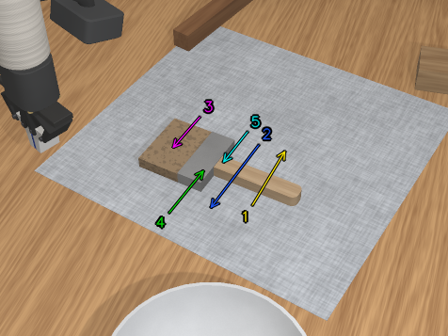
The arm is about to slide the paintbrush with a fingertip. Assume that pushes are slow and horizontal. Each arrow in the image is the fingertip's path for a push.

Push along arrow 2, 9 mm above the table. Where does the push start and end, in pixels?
From [258, 144] to [211, 207]

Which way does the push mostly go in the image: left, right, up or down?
down

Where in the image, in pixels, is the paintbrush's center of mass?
[208, 161]

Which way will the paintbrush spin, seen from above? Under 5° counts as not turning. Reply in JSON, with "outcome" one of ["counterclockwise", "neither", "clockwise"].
{"outcome": "clockwise"}
